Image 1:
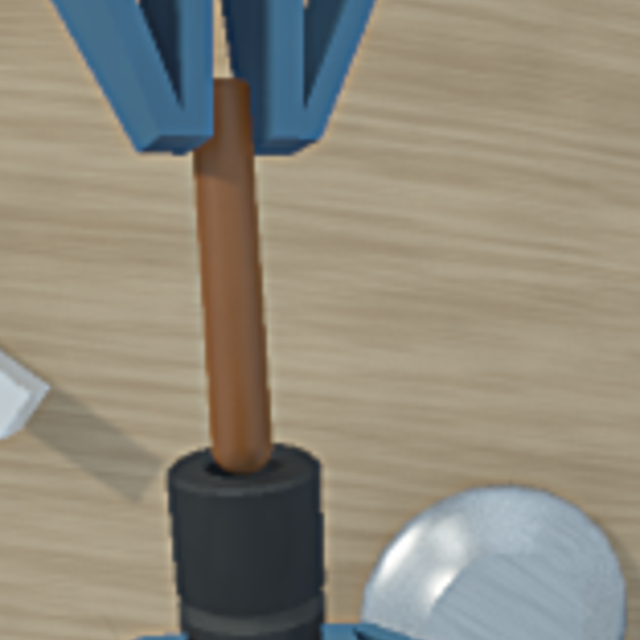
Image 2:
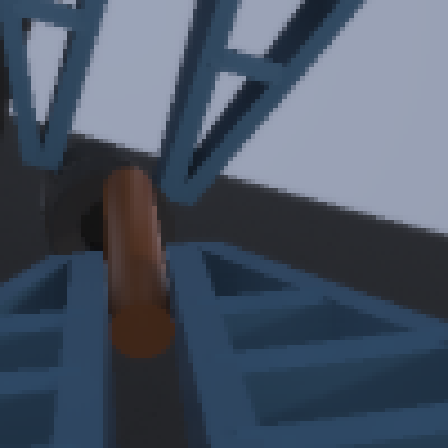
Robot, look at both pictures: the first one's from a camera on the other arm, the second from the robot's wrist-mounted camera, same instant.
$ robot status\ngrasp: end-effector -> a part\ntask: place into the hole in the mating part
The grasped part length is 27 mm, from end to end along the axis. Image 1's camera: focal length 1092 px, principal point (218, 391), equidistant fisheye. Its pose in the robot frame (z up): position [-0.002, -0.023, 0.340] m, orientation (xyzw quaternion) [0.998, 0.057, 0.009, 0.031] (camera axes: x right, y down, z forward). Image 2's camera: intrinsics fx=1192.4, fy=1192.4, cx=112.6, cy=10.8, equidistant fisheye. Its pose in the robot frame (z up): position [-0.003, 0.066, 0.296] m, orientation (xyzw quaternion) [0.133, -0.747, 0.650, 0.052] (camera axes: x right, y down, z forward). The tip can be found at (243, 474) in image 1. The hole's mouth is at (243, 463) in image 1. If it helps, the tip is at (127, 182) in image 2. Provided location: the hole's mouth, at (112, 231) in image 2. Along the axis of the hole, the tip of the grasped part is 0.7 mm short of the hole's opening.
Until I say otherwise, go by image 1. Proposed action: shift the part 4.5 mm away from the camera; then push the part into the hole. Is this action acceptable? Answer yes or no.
No. Swing the part's rear end 14 deg toward the camera, pivoting on its tip. Then make that move, and push it straight in.
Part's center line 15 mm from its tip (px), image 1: (229, 252)
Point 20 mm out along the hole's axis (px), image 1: (224, 182)
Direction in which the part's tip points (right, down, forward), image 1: [0.06, 1.00, 0.00]
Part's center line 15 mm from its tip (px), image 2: (134, 256)
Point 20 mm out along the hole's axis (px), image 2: (139, 280)
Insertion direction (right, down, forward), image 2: [-0.09, 0.01, 1.00]
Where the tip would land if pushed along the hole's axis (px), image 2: (126, 181)
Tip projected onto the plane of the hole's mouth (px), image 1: (244, 484)
